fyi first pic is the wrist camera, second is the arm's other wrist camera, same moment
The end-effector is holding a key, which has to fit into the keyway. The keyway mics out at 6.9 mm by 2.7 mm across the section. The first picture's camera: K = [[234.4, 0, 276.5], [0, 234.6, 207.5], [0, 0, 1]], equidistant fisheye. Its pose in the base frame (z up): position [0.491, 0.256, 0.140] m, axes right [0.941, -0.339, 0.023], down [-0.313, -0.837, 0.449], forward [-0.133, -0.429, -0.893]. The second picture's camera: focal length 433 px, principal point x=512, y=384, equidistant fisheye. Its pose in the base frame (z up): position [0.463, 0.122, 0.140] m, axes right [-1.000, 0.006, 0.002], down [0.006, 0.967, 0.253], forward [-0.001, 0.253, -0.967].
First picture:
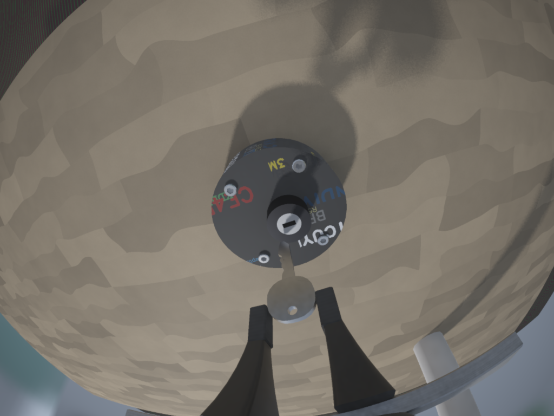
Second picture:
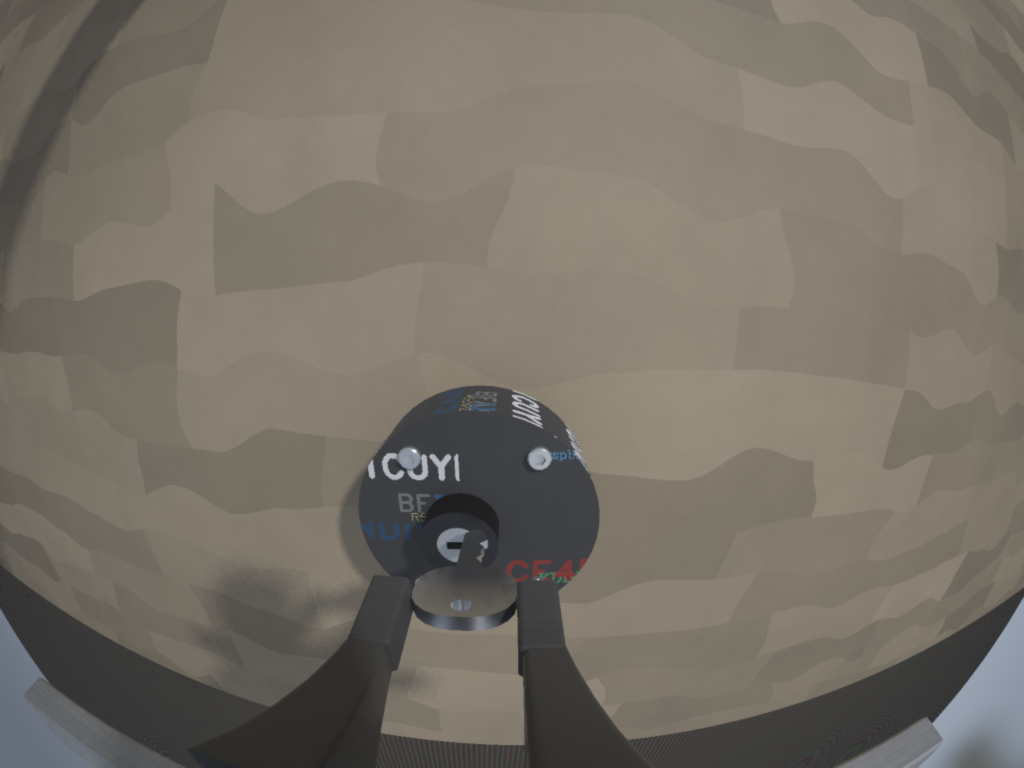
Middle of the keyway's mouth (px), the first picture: x=289, y=224
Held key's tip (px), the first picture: x=282, y=243
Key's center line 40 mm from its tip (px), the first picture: x=293, y=313
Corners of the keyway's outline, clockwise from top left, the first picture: x=281, y=224, x=294, y=219, x=296, y=224, x=283, y=228
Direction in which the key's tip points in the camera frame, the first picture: [-0.09, -0.61, 0.79]
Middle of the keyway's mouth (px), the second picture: x=458, y=545
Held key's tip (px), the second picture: x=478, y=533
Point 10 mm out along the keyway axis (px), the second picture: x=454, y=567
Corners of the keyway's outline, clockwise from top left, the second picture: x=446, y=541, x=470, y=542, x=470, y=549, x=446, y=549
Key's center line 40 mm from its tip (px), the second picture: x=461, y=613
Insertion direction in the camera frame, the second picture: [0.00, -0.25, 0.97]
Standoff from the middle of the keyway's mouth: 4 mm
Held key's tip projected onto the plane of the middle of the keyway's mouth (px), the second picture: x=478, y=525
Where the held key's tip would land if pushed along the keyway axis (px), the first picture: x=282, y=238
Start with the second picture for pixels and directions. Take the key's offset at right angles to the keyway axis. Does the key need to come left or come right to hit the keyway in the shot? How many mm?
Left, 5 mm
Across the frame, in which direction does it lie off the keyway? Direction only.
right
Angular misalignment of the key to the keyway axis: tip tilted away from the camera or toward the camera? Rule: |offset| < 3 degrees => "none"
Away
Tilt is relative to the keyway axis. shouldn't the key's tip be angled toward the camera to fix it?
yes
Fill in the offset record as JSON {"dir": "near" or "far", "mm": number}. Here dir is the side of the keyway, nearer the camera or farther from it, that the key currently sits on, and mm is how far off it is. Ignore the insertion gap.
{"dir": "near", "mm": 8}
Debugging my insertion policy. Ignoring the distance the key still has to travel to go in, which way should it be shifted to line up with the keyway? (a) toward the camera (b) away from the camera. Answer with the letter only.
b
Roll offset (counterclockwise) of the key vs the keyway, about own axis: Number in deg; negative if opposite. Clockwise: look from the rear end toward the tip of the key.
0.0
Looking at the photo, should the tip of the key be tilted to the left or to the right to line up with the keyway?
To the left.
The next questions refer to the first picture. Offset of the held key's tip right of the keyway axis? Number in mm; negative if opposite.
-4
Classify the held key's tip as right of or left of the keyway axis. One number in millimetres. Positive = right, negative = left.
-4
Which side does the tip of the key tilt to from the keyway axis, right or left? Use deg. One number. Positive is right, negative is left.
-3.0
